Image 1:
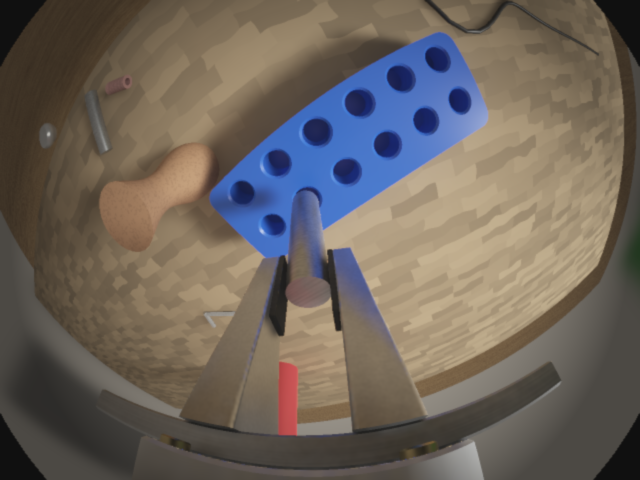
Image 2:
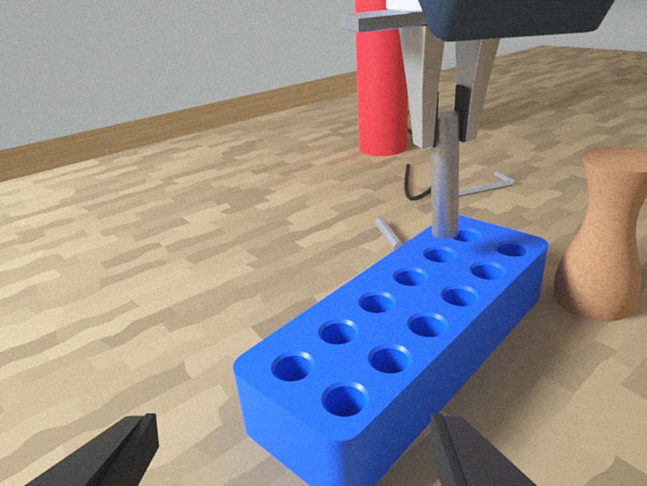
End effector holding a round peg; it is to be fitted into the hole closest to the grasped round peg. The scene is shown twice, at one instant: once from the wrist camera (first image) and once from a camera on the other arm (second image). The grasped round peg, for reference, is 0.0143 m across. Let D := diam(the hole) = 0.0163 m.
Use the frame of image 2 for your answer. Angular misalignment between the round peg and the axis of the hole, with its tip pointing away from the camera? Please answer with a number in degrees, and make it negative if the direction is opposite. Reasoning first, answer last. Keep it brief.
If it were straight, the round peg would be seen about 62° from end-on
It's seen about 63° from end-on
Its rear end leans 63 - 62 = 1° away from the camera, so its tip points toward the camera
Final answer: -1
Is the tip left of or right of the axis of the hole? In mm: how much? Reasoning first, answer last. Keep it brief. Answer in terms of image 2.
Tip at [445, 232], hole at [439, 254]
Gap along the axis ≈ 16.4 mm
Pushed straight in, it lands at [443, 258]
Its miss has a component of 4.5 px right
Scale that way ≈ 1.78 px/mm
Offset = 4.5 / 1.78 = 2.5 mm
Final answer: right, 2.5 mm
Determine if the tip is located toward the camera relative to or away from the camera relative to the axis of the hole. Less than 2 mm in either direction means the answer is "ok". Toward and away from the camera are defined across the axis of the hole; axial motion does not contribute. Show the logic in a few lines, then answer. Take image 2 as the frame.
Image 2: tip at [445, 232], hole at [439, 254]
Image 1: tip at [305, 202], hole at [307, 200]
Let g be the gap along the axis, d the offset away from image 2's camera, and s the offset to the right in image 2
s ≈ 2.5 mm
In image 2 it looks 11.9 mm out along the axis: 0.87 g + 0.5 d = 11.9
In image 1 it looks 1.4 mm out along the axis: 0.38 g + 0.88 d - 0.29 s = 1.4
Solving: g = 16.3 mm, d = -4.6 mm
Final answer: toward
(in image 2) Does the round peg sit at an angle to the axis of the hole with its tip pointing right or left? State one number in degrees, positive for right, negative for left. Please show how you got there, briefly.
Tip at [445, 232]
50 mm back along its center line: [444, 145]
If it were straight, that would be at [450, 145]
The difference has a component of 5.3 px left
At about 2.02 px/mm, that's 5.3 / 2.02 = 2.6 mm
Its rear end leans asin(2.6 / 50) = 3° that way, so its tip points right
Final answer: 3
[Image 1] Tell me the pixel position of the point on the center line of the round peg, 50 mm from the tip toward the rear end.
[307, 260]
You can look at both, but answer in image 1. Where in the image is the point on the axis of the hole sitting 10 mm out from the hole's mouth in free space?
[306, 206]
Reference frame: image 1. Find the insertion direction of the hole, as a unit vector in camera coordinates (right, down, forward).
[-0.03, -0.53, 0.85]
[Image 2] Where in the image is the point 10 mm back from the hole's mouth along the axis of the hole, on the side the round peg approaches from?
[440, 238]
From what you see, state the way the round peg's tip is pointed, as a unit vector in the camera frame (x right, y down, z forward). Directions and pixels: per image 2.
[0.12, 0.88, 0.46]
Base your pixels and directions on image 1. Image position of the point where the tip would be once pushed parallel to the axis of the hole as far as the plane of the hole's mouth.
[306, 192]
